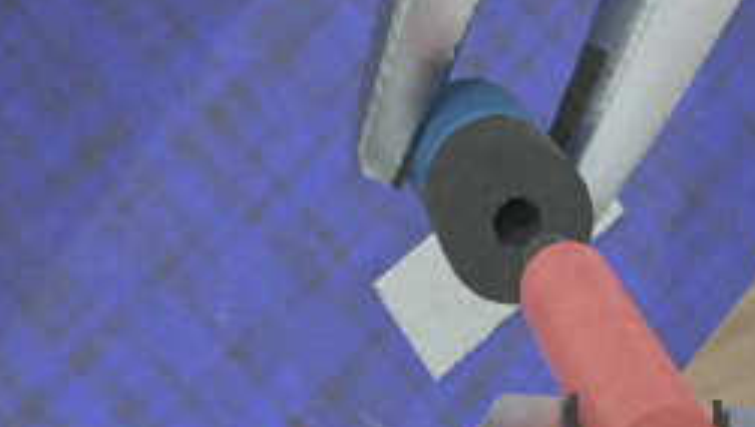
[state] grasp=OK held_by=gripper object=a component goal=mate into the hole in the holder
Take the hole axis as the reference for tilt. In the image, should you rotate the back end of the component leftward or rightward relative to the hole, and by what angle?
Rightward, 2°
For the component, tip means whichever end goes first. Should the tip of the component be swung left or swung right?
It should be swung left.
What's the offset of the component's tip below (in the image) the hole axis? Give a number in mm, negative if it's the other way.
0.5
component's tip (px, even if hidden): (544, 252)
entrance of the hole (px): (518, 223)
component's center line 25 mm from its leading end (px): (627, 397)
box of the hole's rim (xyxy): [494, 197, 542, 248]
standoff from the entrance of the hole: 5.8 mm
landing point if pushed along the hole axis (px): (527, 227)
